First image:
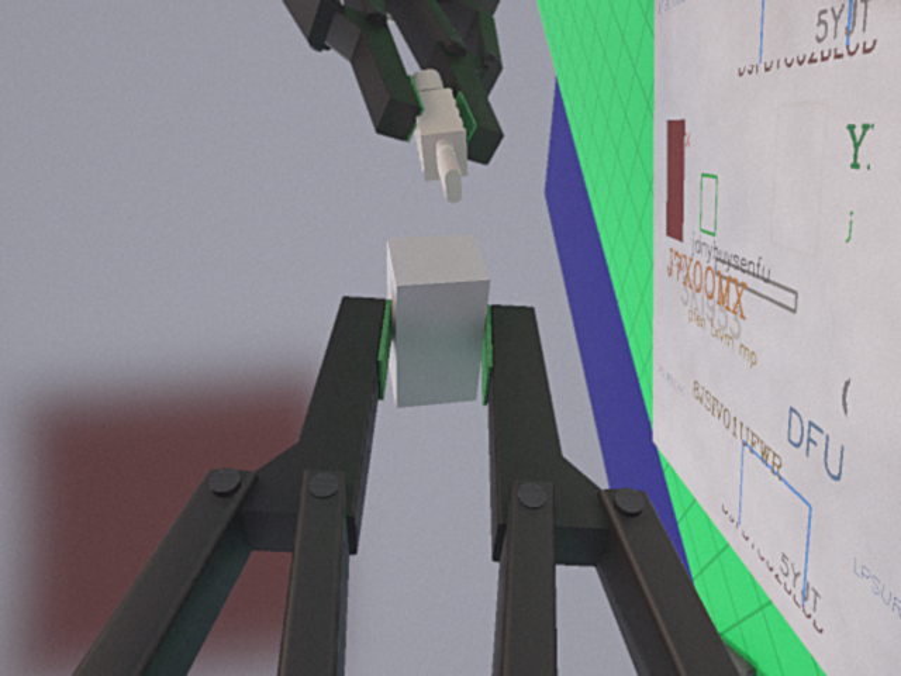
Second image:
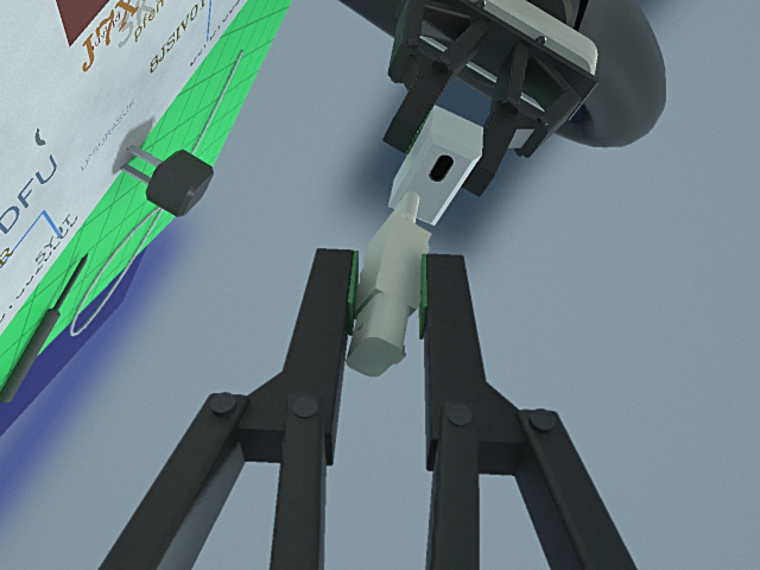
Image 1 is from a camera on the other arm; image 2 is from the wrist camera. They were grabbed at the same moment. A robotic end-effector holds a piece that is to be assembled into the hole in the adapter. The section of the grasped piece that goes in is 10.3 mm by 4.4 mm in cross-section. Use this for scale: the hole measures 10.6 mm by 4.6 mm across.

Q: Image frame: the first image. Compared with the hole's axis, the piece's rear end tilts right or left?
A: right
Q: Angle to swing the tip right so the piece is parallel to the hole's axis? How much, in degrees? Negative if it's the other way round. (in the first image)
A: 2
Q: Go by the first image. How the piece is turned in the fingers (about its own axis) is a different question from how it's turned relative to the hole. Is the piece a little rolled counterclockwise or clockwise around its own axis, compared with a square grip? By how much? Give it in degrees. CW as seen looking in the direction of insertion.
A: clockwise, 28°
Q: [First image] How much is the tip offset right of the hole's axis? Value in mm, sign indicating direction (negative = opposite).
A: 11
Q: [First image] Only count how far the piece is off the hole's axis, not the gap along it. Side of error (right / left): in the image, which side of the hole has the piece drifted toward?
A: Right
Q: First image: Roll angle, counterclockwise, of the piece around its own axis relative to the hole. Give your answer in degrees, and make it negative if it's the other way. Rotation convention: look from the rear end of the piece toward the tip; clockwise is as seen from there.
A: -7
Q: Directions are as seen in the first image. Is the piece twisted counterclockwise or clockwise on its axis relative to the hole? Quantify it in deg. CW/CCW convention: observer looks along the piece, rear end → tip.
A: clockwise, 7°
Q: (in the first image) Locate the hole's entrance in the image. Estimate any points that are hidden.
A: [430, 267]
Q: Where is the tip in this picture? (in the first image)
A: [453, 186]
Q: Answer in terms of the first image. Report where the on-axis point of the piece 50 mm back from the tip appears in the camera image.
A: [429, 102]
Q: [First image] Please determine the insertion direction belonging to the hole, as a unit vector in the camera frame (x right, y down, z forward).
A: [0.18, 0.66, -0.73]
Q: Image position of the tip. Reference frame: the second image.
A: [406, 204]
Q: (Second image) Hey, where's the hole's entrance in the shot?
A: [440, 168]
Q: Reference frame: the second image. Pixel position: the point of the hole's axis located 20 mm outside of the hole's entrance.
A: [436, 206]
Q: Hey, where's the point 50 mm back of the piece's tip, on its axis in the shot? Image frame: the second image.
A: [378, 333]
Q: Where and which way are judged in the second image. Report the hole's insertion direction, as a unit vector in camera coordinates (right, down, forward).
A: [0.15, -0.72, 0.68]
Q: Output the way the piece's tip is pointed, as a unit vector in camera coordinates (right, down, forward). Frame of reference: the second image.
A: [0.16, -0.70, 0.70]
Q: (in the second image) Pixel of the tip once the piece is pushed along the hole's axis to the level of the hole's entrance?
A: [417, 148]
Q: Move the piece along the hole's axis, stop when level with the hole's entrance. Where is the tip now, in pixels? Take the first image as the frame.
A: [476, 252]
